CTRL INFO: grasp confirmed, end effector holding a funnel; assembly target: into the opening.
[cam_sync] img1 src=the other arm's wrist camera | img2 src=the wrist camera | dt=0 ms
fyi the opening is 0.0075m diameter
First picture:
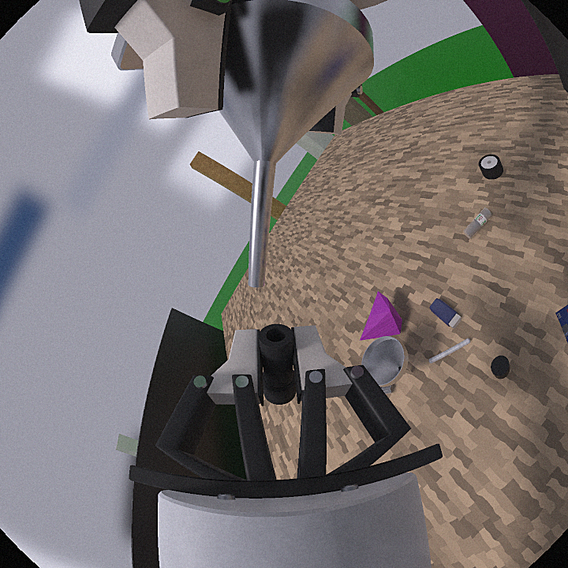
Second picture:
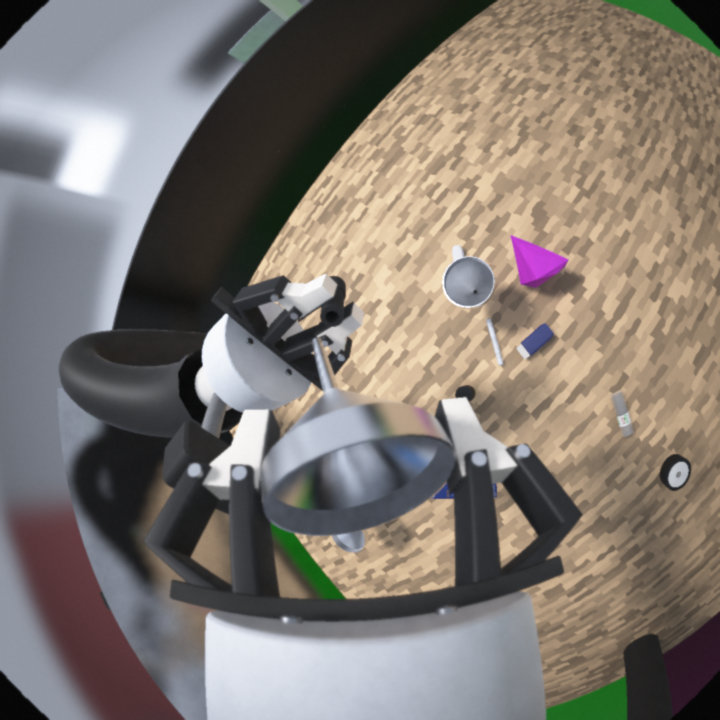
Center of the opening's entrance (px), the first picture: (275, 334)
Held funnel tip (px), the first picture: (256, 284)
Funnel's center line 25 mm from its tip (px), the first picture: (261, 199)
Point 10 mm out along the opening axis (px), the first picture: (274, 314)
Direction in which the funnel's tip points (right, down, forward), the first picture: [-0.09, 0.94, 0.34]
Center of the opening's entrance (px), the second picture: (332, 316)
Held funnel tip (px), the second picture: (317, 342)
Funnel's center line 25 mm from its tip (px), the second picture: (326, 376)
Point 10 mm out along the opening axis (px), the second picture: (331, 326)
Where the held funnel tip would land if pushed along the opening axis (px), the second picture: (320, 315)
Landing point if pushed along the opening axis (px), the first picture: (262, 343)
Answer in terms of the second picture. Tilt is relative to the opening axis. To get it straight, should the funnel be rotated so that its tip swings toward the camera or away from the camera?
Toward the camera
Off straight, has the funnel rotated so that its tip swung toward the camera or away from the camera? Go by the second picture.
Away from the camera
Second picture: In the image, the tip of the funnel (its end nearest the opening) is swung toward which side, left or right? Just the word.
left
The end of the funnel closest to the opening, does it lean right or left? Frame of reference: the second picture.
It leans left.
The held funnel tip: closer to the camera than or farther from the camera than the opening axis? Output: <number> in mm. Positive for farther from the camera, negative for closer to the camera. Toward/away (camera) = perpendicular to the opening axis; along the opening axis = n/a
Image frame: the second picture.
-0.3
